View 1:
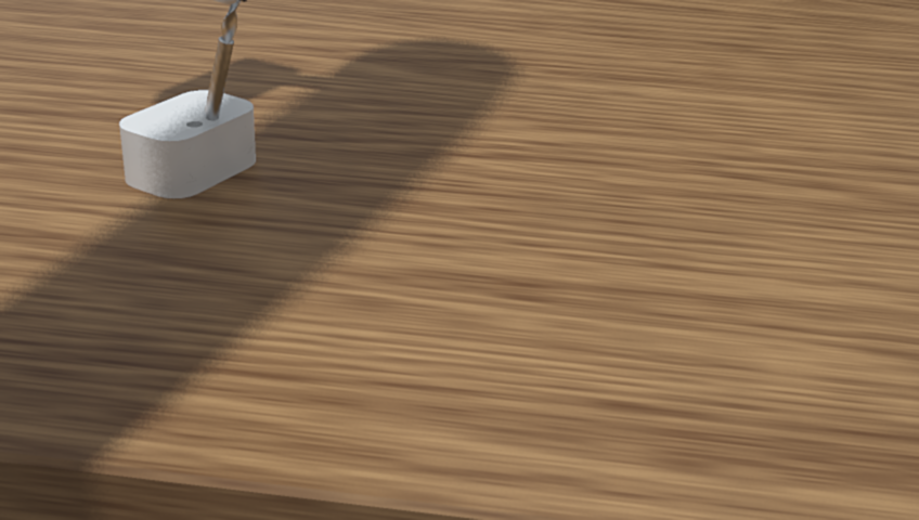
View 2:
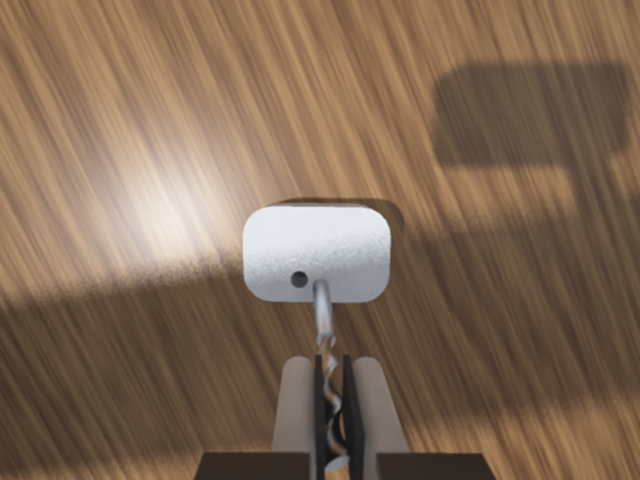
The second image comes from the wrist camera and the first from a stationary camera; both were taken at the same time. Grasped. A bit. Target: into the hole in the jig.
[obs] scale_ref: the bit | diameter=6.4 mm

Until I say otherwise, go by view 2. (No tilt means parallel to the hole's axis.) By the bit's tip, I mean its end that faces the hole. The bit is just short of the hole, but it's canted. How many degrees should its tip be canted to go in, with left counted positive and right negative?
-3°

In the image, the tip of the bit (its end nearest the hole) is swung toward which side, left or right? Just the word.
left

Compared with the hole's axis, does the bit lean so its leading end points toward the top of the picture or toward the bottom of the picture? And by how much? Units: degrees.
15° up

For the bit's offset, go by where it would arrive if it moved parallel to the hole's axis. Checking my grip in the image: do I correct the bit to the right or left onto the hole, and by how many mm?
Left, 8.2 mm

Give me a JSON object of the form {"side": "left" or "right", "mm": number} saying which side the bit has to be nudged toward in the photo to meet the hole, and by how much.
{"side": "left", "mm": 8.2}

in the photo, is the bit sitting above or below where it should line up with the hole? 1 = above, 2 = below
2

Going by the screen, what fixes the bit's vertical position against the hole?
Bring it higher
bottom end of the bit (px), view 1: (210, 117)
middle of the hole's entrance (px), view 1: (194, 124)
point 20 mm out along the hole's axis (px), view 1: (191, 79)
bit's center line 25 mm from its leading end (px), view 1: (221, 65)
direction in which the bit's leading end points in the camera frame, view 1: [-0.29, 0.79, 0.54]
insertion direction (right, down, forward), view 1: [-0.05, 0.87, 0.48]
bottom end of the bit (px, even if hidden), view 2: (320, 285)
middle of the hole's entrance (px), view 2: (299, 279)
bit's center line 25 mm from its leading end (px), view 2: (323, 320)
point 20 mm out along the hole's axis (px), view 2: (296, 292)
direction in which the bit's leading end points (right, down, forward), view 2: [-0.05, -0.38, 0.92]
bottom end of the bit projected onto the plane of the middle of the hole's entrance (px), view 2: (320, 284)
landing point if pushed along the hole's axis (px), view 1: (211, 119)
